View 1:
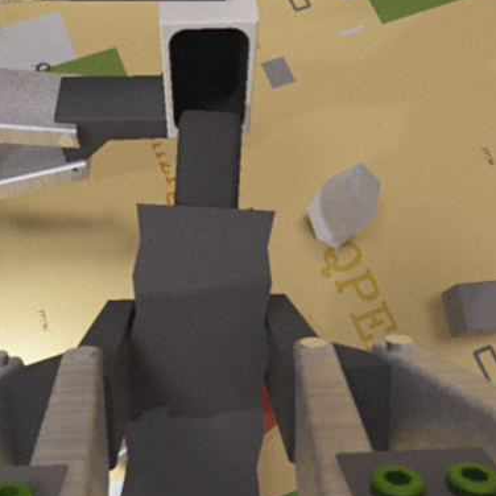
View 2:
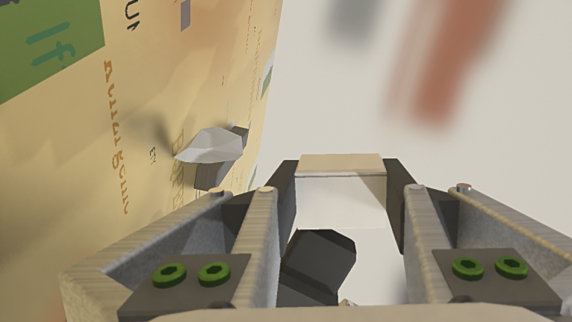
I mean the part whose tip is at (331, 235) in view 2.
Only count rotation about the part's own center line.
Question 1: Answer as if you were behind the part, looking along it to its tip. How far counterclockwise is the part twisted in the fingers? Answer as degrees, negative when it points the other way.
0
